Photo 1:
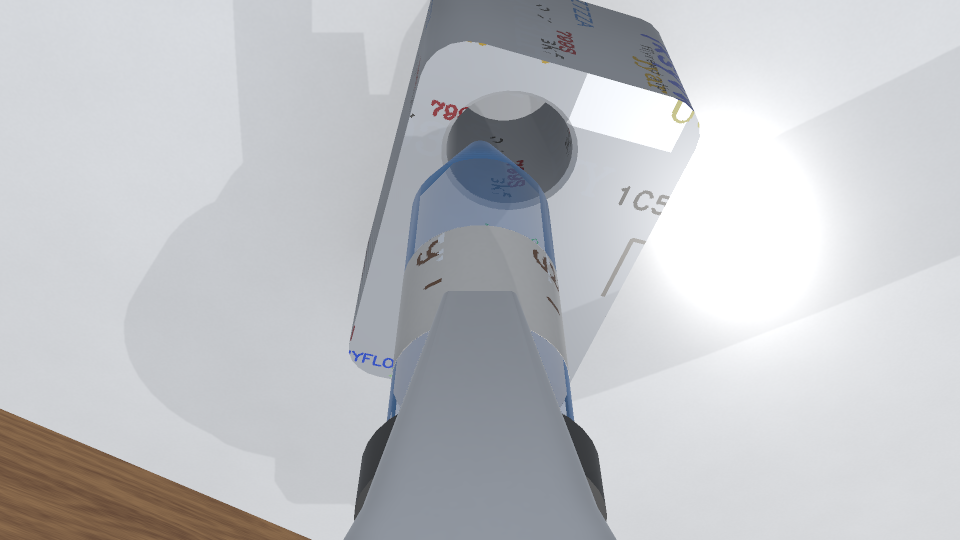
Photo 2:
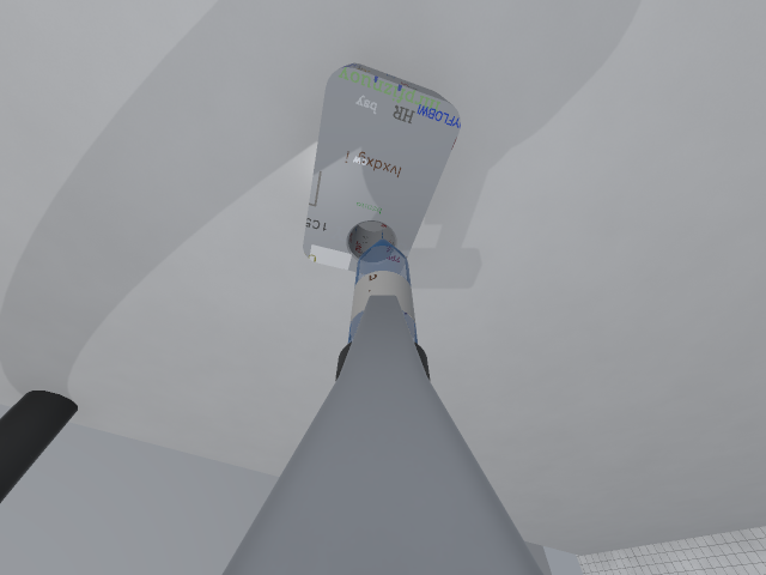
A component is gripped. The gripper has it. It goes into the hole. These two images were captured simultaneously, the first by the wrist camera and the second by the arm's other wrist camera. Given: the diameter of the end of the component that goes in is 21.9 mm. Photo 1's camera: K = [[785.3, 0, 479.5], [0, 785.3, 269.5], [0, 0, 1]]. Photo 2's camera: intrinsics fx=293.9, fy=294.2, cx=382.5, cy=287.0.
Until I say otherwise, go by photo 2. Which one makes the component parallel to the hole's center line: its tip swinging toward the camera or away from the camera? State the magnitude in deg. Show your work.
If it were straight, the component would be seen about 31° from end-on
It's seen about 31° from end-on
Its tail end leans 31 - 31 = 0°
Final answer: 0 degrees

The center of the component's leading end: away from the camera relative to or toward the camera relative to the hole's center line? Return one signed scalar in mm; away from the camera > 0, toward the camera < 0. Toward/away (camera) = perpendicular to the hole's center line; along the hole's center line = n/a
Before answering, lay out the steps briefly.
Photo 2: tip at (382, 244), hole at (371, 243)
Photo 1: tip at (480, 154), hole at (509, 153)
Let g be the gap along the axis, d the offset away from photo 2's camera, and s the offset to the right in photo 2
s ≈ 5.2 mm
In photo 2 it looks -0.3 mm out along the axis: 0.51 g + 0.86 d - 0.03 s = -0.3
In photo 1 it looks -0.2 mm out along the axis: 0.51 g - 0.85 d - 0.09 s = -0.2
Solving: g = 0.1 mm, d = -0.2 mm
Final answer: -0.2
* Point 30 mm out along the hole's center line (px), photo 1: (515, 257)
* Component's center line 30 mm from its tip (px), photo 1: (480, 258)
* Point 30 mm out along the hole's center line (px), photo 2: (369, 282)
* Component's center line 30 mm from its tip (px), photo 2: (382, 283)
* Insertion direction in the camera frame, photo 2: [0.00, -0.63, 0.78]
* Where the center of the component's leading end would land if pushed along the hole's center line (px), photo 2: (382, 243)
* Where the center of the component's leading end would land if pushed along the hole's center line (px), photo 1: (480, 153)
